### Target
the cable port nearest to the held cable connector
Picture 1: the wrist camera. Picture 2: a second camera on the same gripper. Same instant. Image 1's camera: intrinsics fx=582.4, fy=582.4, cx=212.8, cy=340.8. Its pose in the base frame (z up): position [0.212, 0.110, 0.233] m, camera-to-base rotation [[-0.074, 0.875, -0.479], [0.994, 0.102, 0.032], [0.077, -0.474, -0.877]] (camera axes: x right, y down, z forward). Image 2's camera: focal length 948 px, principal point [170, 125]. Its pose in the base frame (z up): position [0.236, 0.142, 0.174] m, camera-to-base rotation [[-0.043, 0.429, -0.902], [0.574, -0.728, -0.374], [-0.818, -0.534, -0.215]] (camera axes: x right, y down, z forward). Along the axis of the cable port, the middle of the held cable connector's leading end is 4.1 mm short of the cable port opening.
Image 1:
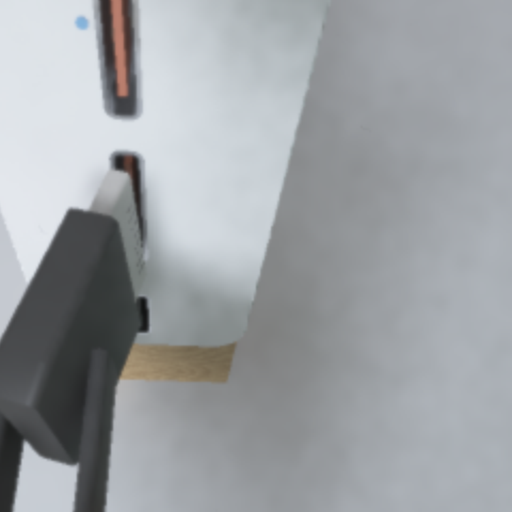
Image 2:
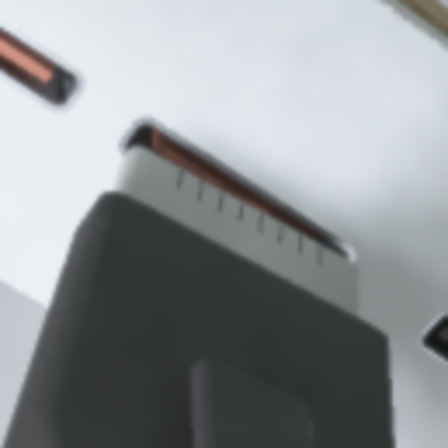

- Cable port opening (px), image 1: [130, 213]
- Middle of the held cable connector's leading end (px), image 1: [129, 228]
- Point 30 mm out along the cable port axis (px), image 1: [120, 335]
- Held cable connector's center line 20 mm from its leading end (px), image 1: [95, 305]
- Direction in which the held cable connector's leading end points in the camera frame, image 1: [0.27, -0.85, 0.46]
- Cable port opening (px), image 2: [240, 203]
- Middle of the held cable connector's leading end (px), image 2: [242, 217]
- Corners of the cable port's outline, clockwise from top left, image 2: [143, 118], [353, 255], [330, 281], [121, 148]
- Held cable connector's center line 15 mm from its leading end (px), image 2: [231, 304]
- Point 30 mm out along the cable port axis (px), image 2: [260, 338]
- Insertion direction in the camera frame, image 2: [0.00, -0.37, 0.93]
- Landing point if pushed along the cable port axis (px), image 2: [239, 203]
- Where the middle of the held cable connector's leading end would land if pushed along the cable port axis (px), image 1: [130, 213]

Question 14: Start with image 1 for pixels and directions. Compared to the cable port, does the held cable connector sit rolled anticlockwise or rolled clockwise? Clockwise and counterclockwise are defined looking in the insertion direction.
Anticlockwise

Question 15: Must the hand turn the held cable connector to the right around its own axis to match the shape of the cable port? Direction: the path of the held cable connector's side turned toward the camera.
Yes

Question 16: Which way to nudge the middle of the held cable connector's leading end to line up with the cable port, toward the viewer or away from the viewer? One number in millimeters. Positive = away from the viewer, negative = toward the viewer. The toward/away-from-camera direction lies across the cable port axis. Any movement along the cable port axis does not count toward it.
0.0

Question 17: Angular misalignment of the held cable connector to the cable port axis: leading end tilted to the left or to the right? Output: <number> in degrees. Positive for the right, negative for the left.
15

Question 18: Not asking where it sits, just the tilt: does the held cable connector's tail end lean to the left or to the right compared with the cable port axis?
Left
